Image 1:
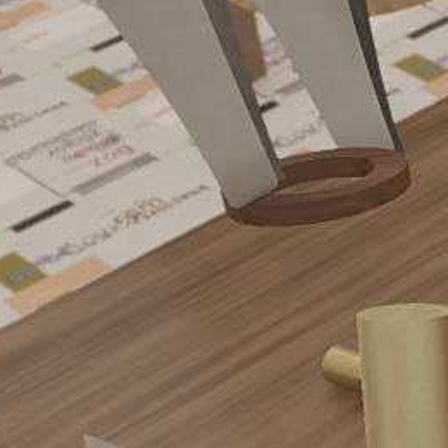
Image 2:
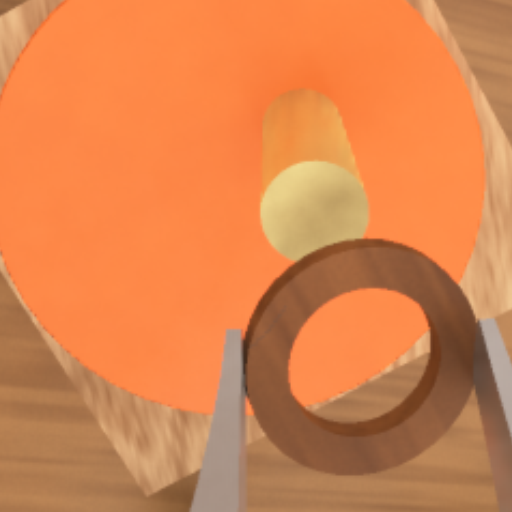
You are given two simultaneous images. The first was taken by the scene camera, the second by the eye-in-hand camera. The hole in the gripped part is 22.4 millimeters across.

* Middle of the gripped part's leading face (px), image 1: (319, 196)
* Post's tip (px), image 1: (404, 312)
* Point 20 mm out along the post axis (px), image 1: (397, 206)
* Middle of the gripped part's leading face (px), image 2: (357, 351)
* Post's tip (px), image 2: (314, 213)
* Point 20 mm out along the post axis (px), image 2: (321, 256)
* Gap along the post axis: 22.0 mm
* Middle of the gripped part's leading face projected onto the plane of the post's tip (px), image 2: (346, 292)
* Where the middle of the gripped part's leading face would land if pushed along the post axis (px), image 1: (329, 312)

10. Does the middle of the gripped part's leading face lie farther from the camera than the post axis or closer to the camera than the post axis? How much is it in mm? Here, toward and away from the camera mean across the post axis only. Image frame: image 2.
14.5 mm farther
